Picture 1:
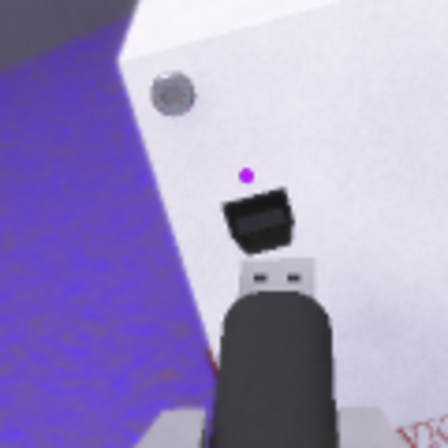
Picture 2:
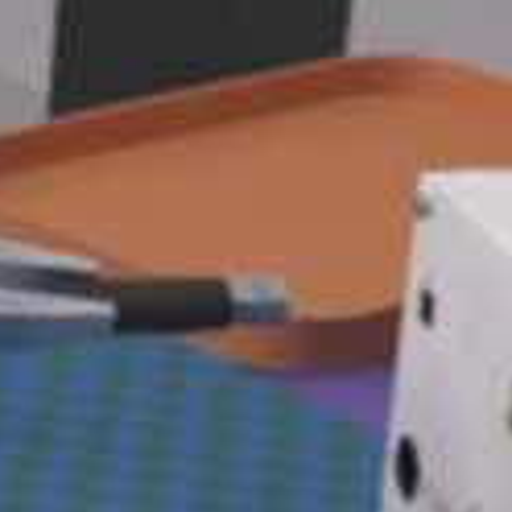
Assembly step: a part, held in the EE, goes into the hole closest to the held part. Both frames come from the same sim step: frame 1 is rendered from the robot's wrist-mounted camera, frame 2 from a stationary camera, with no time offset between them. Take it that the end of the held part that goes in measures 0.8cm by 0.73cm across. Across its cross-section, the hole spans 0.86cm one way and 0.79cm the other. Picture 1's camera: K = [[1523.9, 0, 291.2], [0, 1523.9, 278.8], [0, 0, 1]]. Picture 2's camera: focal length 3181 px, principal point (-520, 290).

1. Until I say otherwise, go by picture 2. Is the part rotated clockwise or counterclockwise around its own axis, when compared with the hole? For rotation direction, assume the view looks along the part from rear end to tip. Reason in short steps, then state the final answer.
Across its tip, its midline runs from (281, 317) to (287, 288)
Matched to the hole, that would run from (283, 319) to (286, 286)
So it's rolled about 15° clockwise
=> clockwise
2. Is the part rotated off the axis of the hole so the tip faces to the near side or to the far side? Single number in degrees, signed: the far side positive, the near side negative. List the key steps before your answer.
If it were straight, the part would be seen about 71° from end-on
It's seen about 73° from end-on
Its rear end leans 73 - 71 = 2° to the far side, so its tip points to the near side
=> -2
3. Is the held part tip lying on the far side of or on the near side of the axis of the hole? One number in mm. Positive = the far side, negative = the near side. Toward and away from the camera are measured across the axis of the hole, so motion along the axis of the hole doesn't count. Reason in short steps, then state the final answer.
Picture 2: tip at (284, 302), hole at (426, 307)
Picture 1: tip at (278, 288), hole at (261, 223)
Let g be the gap along the axis, d the offset away from picture 2's camera, and s the offset downward in picture 2
s ≈ -1.7 mm
In picture 2 it looks 27.7 mm out along the axis: 0.93 g + 0.36 d = 27.7
In picture 1 it looks 1.9 mm across the axis (right is positive): -0.79 d + 0.61 s = 1.9
Solving: g = 31.2 mm, d = -3.7 mm
=> -3.7
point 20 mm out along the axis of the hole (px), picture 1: (261, 280)
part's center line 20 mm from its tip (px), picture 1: (275, 369)
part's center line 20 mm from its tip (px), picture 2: (187, 305)
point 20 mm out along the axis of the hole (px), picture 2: (331, 309)
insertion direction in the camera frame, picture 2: [1.00, -0.02, 0.08]
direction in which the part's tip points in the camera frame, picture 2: [1.00, -0.02, 0.05]
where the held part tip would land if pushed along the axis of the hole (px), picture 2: (433, 299)
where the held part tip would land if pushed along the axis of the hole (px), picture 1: (275, 197)
